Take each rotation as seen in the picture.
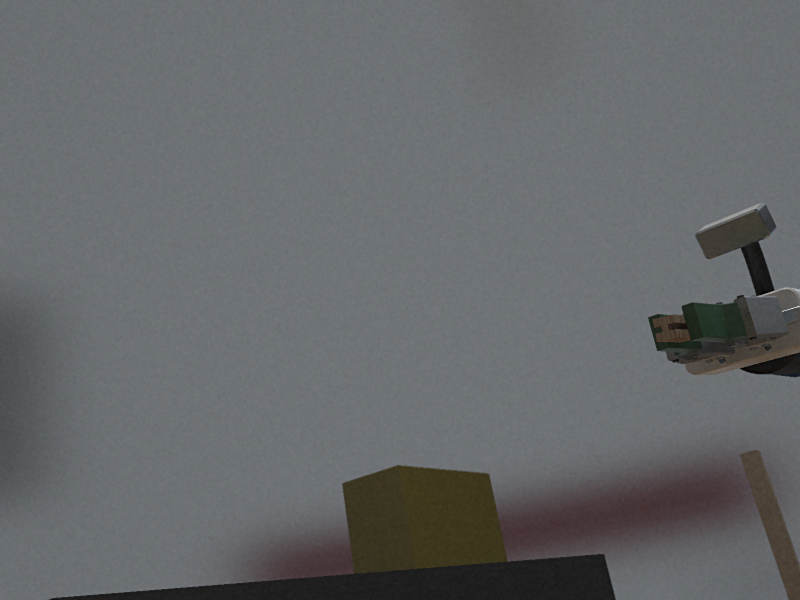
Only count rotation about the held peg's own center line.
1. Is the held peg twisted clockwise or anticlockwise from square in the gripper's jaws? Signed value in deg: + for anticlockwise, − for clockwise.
-5
